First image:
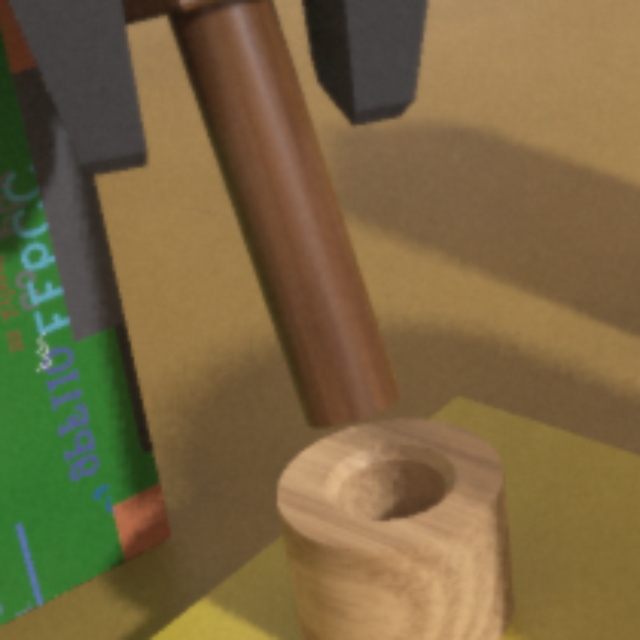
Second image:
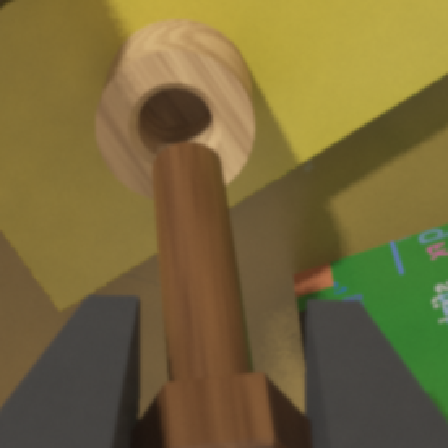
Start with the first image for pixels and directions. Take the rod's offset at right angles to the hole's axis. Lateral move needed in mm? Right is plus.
2 mm
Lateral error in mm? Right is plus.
-2 mm
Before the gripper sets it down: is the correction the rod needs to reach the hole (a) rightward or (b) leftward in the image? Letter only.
a
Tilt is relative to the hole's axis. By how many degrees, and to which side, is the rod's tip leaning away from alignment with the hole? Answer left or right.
10 degrees, right
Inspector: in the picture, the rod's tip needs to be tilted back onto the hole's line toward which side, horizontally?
Left
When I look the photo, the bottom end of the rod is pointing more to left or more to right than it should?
right
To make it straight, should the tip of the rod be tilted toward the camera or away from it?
The tip should be tilted 18° away from the camera.
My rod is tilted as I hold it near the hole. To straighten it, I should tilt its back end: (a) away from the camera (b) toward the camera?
b
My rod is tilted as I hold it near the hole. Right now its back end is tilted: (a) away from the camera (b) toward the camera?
a
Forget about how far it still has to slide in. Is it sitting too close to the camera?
No
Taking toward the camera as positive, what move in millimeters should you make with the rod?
2 mm
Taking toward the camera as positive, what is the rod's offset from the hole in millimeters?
-2 mm
